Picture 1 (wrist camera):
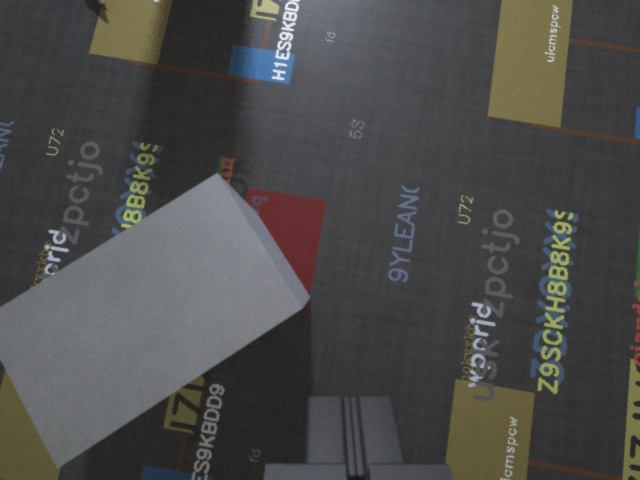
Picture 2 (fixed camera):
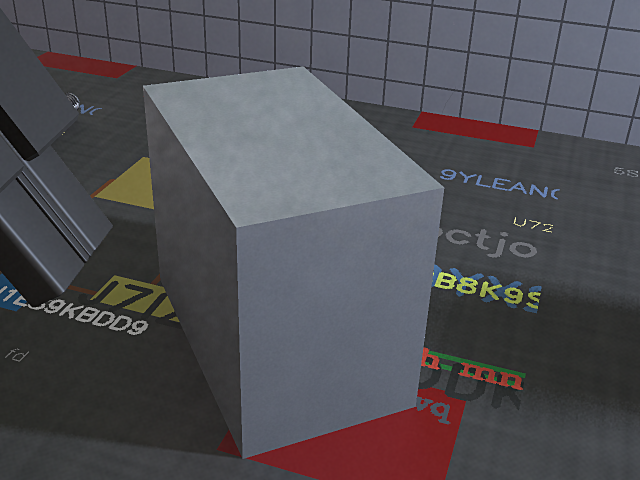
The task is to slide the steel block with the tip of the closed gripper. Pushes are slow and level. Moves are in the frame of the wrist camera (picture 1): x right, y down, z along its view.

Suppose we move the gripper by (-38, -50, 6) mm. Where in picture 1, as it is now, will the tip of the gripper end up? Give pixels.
(251, 272)

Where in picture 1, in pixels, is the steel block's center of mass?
(185, 305)

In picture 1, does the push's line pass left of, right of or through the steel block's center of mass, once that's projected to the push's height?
Right of it

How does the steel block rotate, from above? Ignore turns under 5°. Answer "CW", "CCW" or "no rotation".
CCW
